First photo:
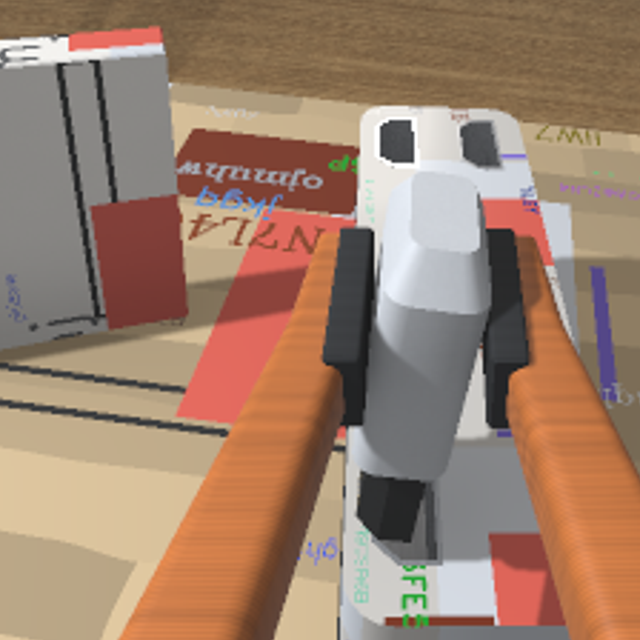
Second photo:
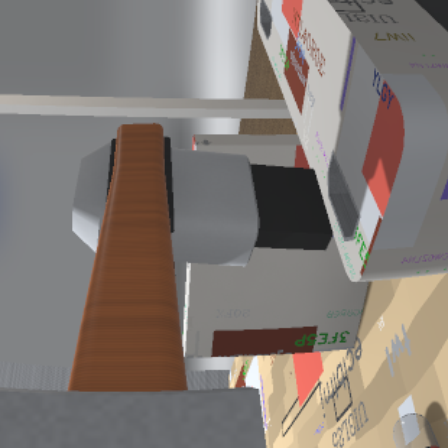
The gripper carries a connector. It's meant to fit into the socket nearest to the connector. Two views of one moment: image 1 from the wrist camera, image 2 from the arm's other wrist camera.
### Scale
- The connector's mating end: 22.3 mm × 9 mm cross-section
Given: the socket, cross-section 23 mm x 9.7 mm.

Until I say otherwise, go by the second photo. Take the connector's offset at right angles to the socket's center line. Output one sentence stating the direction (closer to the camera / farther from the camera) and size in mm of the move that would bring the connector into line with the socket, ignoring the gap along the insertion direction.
Move it 2.0 mm closer to the camera.

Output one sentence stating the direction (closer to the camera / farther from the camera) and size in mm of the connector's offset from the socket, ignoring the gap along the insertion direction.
The connector is 2.0 mm farther from the camera.

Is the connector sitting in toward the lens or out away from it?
out

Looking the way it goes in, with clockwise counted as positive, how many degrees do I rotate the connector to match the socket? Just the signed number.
-3

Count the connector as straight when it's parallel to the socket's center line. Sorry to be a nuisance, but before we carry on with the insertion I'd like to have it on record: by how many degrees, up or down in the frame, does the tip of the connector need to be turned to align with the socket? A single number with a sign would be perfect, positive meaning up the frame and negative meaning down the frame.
+5°

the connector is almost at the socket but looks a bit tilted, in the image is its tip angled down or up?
its tip is angled down.

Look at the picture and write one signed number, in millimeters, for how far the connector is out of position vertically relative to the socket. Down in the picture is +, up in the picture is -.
+3.0 mm

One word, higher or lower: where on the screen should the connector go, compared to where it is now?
higher

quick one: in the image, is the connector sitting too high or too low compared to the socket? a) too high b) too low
b

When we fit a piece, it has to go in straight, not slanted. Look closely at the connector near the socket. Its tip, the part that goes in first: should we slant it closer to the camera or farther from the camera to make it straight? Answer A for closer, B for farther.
A
